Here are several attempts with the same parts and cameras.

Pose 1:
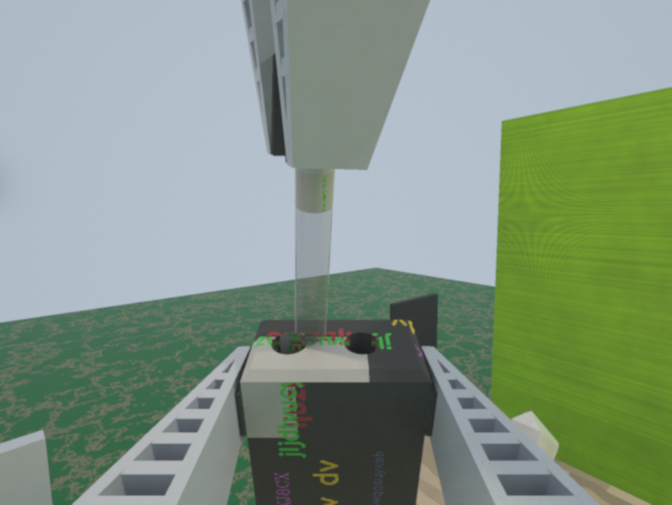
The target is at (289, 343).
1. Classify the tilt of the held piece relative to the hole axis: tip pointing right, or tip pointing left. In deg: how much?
2° left

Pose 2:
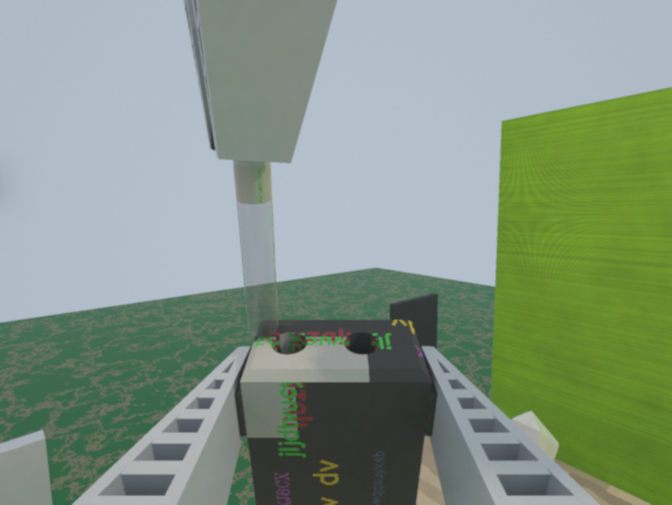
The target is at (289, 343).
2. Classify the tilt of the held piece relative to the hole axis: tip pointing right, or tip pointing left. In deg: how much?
1° left

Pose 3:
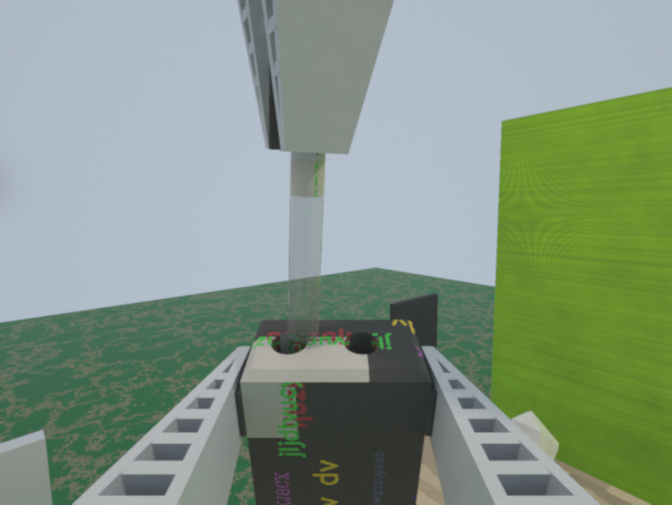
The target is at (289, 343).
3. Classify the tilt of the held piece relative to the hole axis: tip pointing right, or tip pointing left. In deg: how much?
4° left

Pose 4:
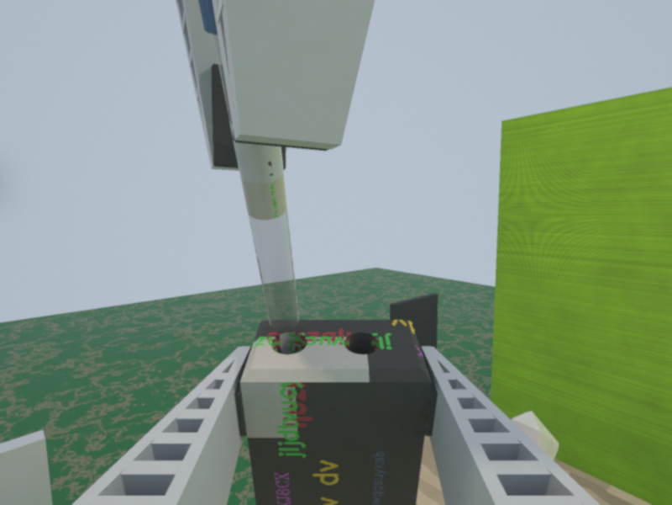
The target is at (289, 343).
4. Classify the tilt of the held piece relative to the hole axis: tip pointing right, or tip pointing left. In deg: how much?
3° right

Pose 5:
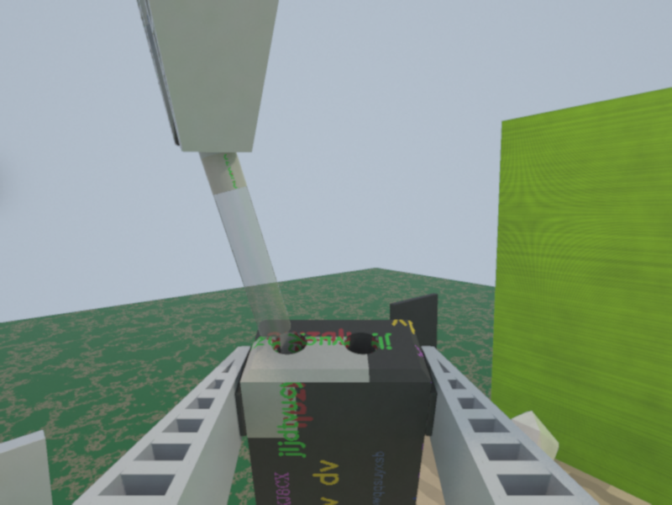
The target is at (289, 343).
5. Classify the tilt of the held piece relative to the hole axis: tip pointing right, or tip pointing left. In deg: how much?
13° right

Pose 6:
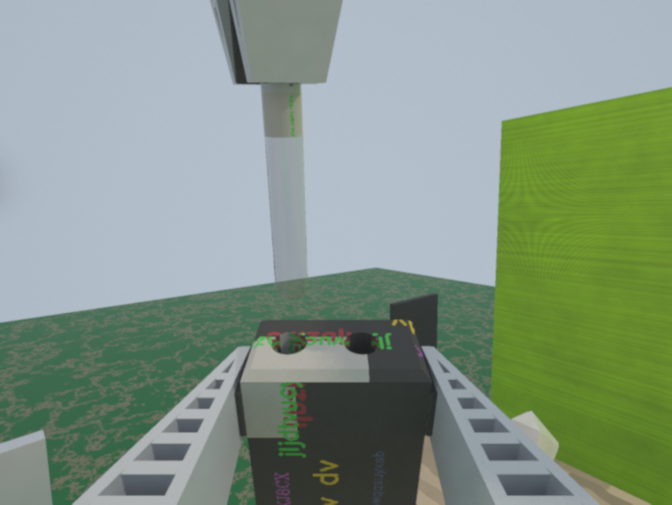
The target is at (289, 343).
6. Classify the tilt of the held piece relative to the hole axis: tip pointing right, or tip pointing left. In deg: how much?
0°

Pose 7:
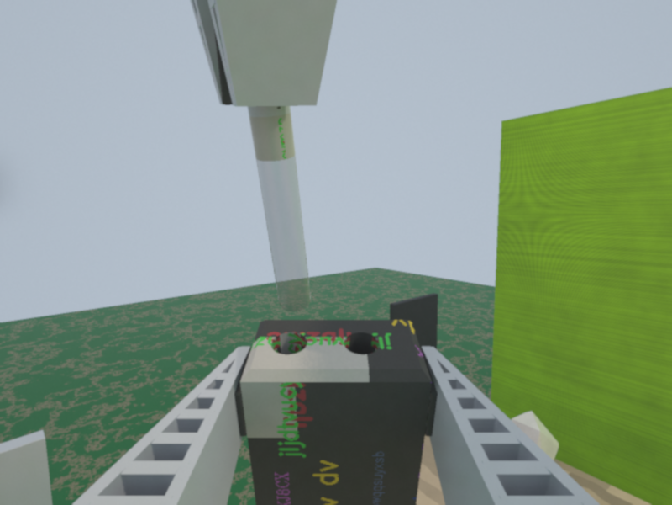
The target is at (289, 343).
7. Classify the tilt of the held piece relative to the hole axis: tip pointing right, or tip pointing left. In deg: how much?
4° right

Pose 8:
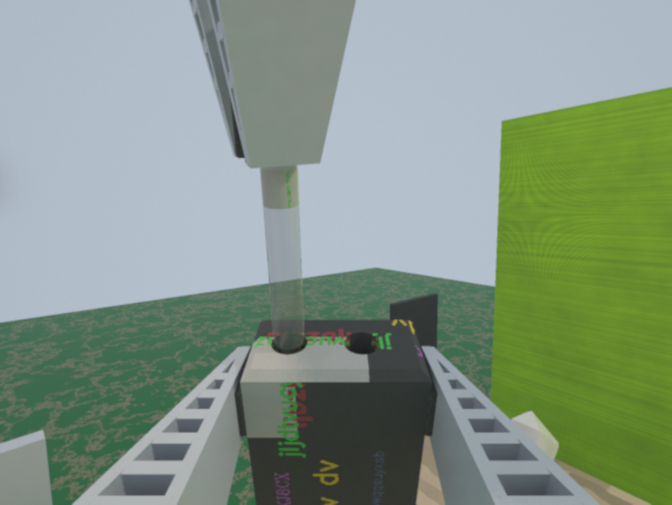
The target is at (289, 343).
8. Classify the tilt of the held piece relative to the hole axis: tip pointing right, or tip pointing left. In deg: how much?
0°
